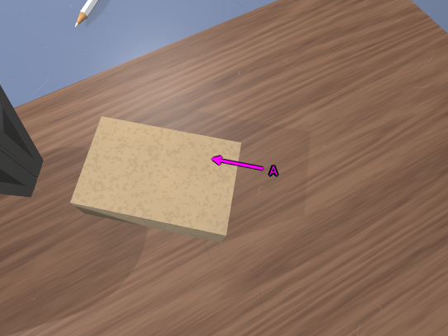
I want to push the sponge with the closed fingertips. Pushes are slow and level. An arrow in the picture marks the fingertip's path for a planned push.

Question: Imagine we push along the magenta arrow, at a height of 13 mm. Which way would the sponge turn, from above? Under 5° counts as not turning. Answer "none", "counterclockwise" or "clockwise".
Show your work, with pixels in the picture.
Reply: The push goes from (262, 168) to (213, 159).
In the picture, it goes mostly left.
The center of mass is at (160, 179).
The push's line passes above the center of mass.
Pushing left, above the center of mass, turns it counterclockwise.
Answer: counterclockwise
